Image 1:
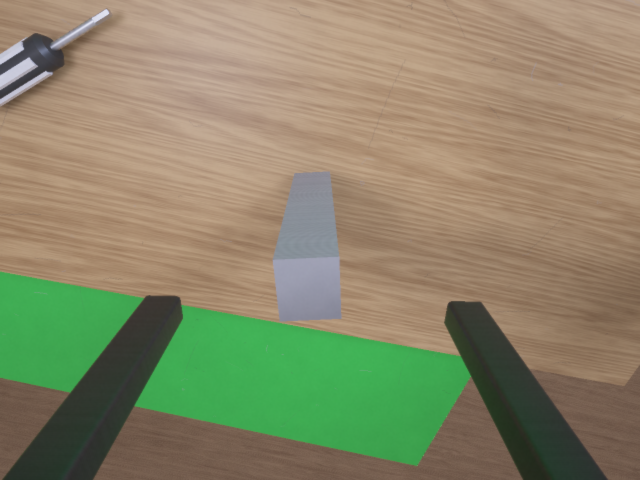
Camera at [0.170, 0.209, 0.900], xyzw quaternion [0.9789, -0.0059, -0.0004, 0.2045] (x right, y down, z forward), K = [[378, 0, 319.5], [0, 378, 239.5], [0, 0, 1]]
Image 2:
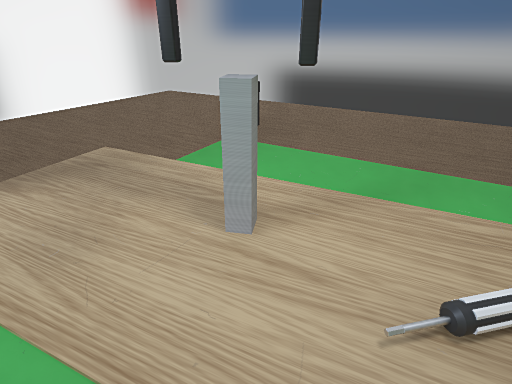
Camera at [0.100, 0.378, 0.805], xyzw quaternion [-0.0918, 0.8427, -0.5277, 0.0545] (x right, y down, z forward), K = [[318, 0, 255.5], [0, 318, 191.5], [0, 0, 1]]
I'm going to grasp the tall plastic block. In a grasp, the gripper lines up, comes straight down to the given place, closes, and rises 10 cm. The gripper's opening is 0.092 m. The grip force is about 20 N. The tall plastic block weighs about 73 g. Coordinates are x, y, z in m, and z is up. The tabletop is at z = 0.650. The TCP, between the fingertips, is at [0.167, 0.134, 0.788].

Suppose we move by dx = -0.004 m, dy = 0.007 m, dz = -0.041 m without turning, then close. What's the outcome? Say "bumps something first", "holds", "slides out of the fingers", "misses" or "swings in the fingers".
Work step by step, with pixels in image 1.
Open fingertips: [201, 240] and [409, 244]
Their height above the table: 0.097 m
Way in: clear.
The fingers overlap it by 0.032 m from their tips.
Width at the pads: 0.024 m
Once gripped, the pads press on it head-on.
Weight: about 73 g
Center of mass: [311, 226], 0.005 m horizontally from the middle of where it's gripped
The pads can hold that.
Answer: holds

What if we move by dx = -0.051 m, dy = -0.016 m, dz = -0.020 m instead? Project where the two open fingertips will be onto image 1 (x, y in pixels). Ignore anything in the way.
[83, 311] and [303, 315]

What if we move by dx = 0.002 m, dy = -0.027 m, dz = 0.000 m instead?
[199, 367] and [440, 371]
